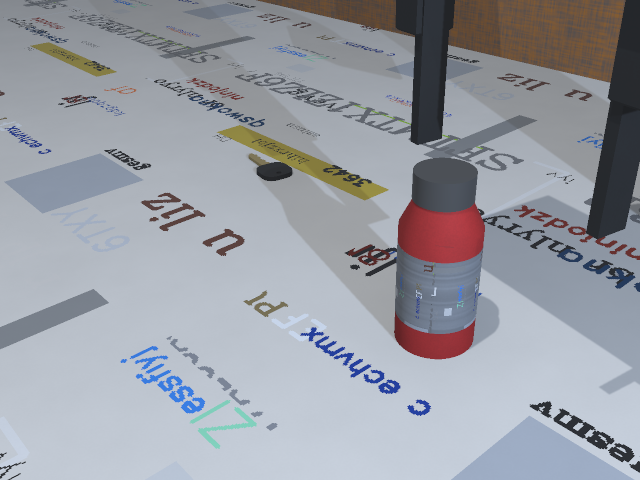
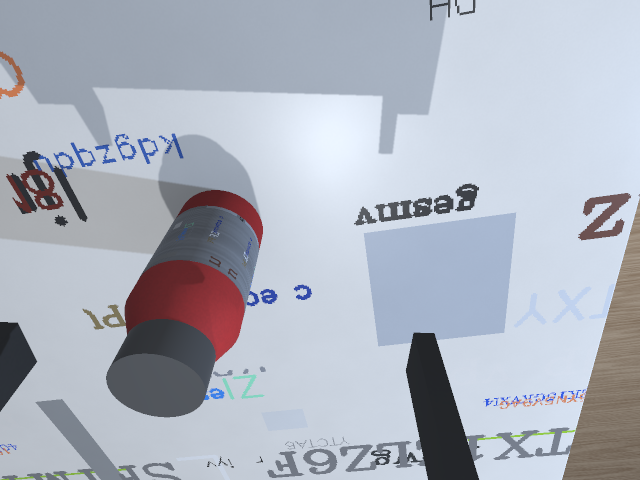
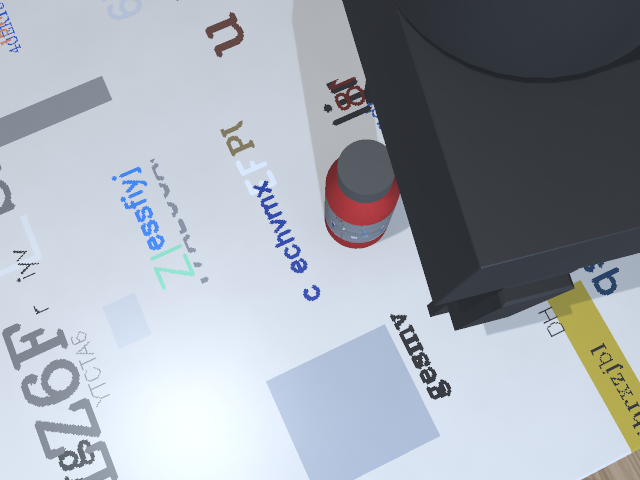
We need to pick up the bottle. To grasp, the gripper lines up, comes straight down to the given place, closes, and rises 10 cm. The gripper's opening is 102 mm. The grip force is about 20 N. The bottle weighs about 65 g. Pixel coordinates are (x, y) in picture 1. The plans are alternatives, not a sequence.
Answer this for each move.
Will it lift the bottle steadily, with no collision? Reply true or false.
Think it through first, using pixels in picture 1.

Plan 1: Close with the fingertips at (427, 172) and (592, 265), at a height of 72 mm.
Way in: clear.
The fingers overlap it by 17 mm from their tips.
They meet a corner or a slope.
That's too steep for friction to hold.
Answer: false

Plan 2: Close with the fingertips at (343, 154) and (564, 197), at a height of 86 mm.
Way in: clear.
The fingers overlap it by 3 mm from their tips.
Width at the pads: 27 mm
Once gripped, the pads press on it head-on.
Weight: about 65 g
Center of mass: (438, 265), 3 mm horizontally from the middle of where it's gripped
The pads can hold that.
Answer: true

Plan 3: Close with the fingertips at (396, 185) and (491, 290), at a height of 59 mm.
Way in: clear.
The fingers overlap it by 30 mm from their tips.
Width at the pads: 38 mm
Once gripped, the pads press on it head-on.
Weight: about 65 g
Center of mass: (438, 265), 2 mm horizontally from the middle of where it's gripped
The pads can hold that.
Answer: true

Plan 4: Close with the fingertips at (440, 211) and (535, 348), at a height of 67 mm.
Way in: a finger hits the bottle at (455, 160).
Answer: false

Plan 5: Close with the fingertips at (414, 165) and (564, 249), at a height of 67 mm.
Way in: clear.
The fingers overlap it by 3 mm from their tips.
They meet a corner or a slope.
That's too steep for friction to hold.
Answer: false

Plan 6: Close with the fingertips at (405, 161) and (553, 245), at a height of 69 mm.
Way in: clear.
The fingers overlap it by 20 mm from their tips.
They meet a corner or a slope.
That's too steep for friction to hold.
Answer: false

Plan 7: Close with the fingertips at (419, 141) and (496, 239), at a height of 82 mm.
Way in: clear.
The fingers overlap it by 7 mm from their tips.
Width at the pads: 27 mm
Once gripped, the pads press on it head-on.
Weight: about 65 g
Center of mass: (438, 265), 4 mm horizontally from the middle of where it's gripped
The pads can hold that.
Answer: true

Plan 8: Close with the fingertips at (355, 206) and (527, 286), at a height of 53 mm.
Way in: clear.
The fingers overlap it by 36 mm from their tips.
Width at the pads: 38 mm
Once gripped, the pads press on it head-on.
Weight: about 65 g
Center of mass: (438, 265), 2 mm horizontally from the middle of where it's gripped
The pads can hold that.
Answer: true
